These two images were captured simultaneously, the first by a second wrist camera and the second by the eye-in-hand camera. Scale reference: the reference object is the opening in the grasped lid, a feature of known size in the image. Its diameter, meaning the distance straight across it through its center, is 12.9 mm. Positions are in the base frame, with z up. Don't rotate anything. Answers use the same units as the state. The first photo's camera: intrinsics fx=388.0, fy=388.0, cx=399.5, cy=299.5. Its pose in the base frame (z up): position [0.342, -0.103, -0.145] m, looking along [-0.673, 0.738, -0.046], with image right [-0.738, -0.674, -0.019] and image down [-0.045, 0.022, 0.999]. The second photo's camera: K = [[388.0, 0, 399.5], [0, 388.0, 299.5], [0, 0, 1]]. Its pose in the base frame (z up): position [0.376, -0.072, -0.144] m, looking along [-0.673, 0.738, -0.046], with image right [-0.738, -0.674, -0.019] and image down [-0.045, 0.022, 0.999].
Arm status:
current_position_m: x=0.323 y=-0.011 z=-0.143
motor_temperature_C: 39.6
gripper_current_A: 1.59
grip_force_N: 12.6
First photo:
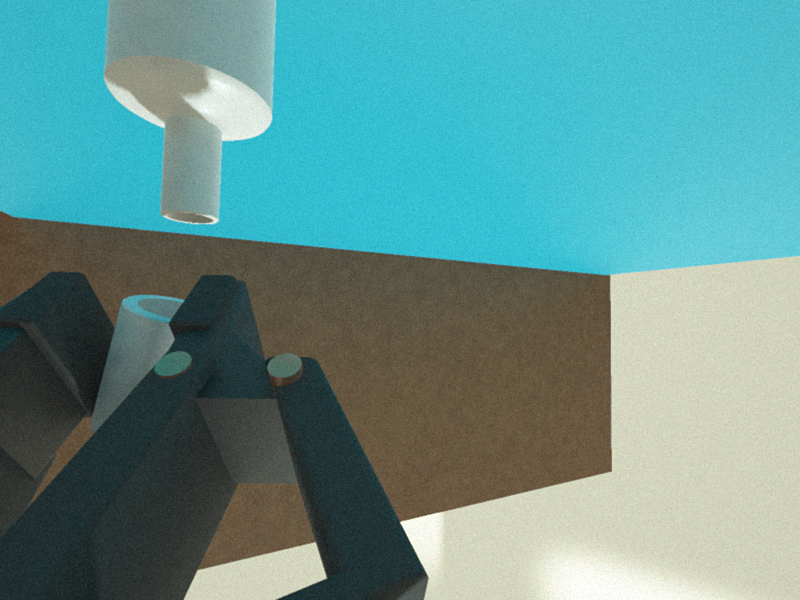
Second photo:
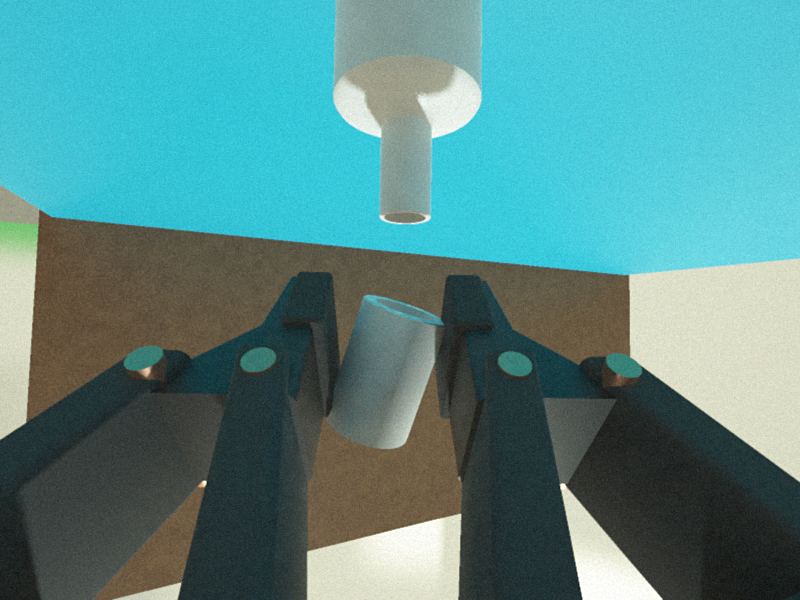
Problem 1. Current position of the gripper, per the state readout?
x=0.323 y=-0.011 z=-0.143
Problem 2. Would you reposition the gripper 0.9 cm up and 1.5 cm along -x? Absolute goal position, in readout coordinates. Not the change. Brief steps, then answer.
Now at x=0.323 y=-0.011 z=-0.143
Move by x=-0.015 y=0.000 z=0.009
x: 0.323 - 0.015 = 0.308
y: -0.011 + 0.000 = -0.011
z: -0.143 + 0.009 = -0.134
=> x=0.308 y=-0.011 z=-0.134
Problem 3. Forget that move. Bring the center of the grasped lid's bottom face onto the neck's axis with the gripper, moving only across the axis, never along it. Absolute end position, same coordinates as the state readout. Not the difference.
x=0.320 y=-0.007 z=-0.143
